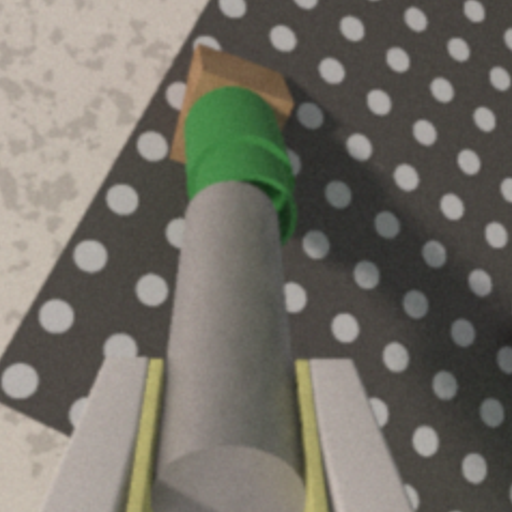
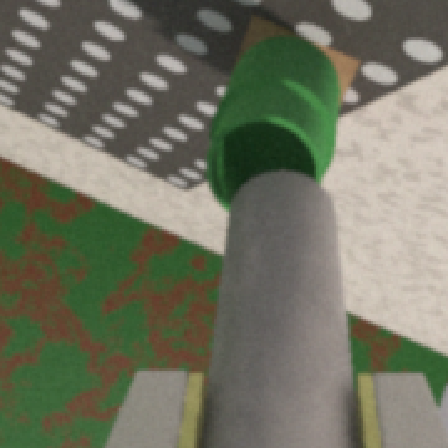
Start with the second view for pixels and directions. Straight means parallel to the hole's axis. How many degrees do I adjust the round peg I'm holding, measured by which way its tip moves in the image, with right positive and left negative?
5°
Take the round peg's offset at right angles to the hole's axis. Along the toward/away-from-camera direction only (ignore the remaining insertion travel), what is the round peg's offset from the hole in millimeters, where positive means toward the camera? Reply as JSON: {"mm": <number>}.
{"mm": -4}
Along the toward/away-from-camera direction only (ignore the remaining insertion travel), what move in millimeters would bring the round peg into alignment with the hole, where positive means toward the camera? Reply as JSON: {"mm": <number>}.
{"mm": 4}
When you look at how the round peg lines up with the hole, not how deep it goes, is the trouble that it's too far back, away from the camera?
Yes
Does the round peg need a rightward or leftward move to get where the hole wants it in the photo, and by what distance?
Leftward, 6 mm
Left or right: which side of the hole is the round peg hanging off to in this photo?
right
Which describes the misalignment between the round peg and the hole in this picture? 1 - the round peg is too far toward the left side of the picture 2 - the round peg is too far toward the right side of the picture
2
